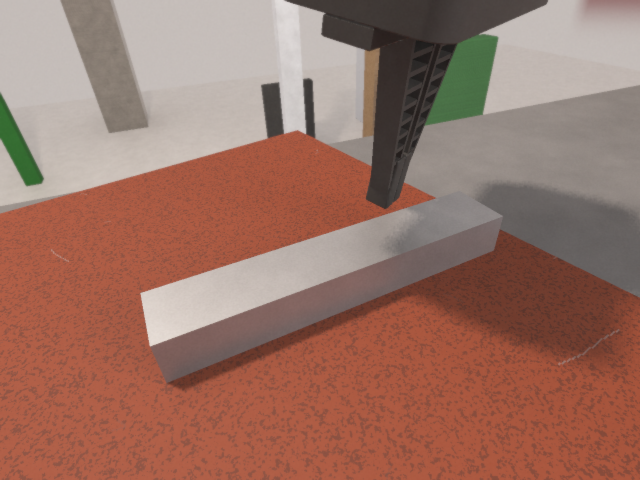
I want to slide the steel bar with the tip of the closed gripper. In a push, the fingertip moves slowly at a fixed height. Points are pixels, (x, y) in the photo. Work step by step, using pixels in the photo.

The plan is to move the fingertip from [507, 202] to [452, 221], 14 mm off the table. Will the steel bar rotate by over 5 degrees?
Center of mass: [340, 268]
The line of the push goes through the center of mass.
That leaves almost no lever to turn it.
Answer: No.
